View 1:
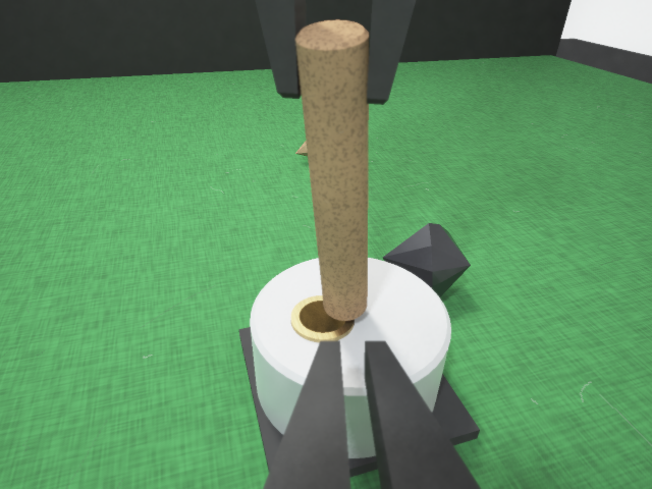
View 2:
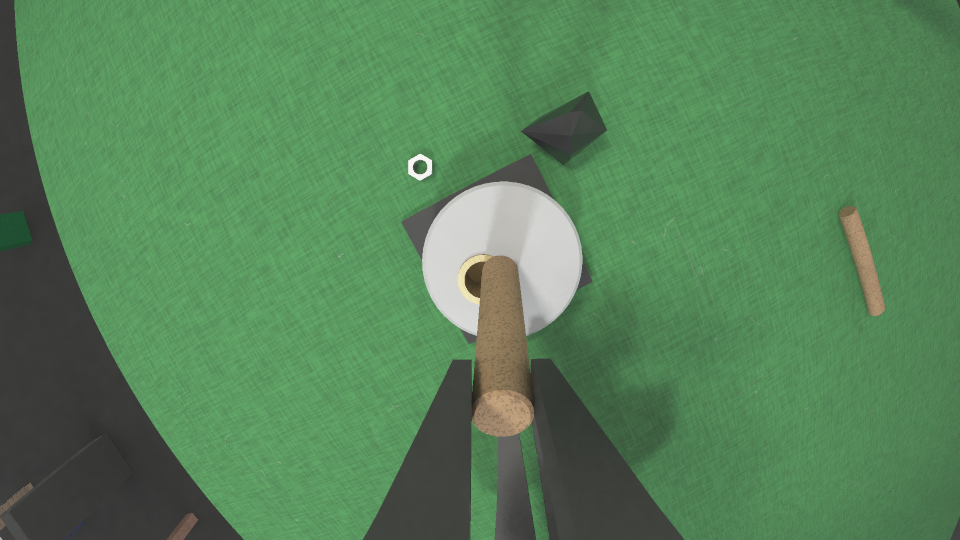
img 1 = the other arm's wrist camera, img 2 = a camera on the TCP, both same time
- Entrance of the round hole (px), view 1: [322, 315]
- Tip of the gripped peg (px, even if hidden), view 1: [345, 304]
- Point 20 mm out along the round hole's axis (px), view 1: [323, 273]
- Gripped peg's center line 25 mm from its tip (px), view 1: [343, 258]
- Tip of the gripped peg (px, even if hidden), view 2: [500, 271]
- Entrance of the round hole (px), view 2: [483, 280]
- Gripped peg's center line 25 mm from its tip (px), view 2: [500, 294]
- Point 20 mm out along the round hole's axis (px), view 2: [484, 290]
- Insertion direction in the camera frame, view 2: [0.00, -0.19, 0.98]
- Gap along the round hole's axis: 2.9 mm
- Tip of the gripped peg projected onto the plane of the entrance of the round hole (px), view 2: [499, 270]
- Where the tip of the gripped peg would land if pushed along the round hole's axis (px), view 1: [345, 310]

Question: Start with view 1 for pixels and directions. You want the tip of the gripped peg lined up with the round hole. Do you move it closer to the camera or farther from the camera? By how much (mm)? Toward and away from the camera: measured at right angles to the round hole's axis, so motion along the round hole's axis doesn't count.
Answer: 3.7 mm closer

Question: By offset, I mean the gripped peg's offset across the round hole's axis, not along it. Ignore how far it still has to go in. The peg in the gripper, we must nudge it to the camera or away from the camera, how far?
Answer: To the camera, 3.7 mm.

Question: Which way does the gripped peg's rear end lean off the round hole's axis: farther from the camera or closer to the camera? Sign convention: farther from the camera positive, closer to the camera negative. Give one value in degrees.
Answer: -11

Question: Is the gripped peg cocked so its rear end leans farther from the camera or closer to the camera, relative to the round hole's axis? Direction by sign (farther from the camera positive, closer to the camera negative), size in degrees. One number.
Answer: -11

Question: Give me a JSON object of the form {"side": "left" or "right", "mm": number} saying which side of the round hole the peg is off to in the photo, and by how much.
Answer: {"side": "right", "mm": 8.3}

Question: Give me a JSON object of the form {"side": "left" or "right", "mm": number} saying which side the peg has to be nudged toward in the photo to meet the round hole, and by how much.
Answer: {"side": "left", "mm": 8.3}

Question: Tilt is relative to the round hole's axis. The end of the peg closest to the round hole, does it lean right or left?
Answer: It leans right.

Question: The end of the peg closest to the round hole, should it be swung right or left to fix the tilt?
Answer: It should be swung left.

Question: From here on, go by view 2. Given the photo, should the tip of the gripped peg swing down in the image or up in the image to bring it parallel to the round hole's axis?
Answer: Down

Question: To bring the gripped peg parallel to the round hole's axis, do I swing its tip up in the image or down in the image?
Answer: Down
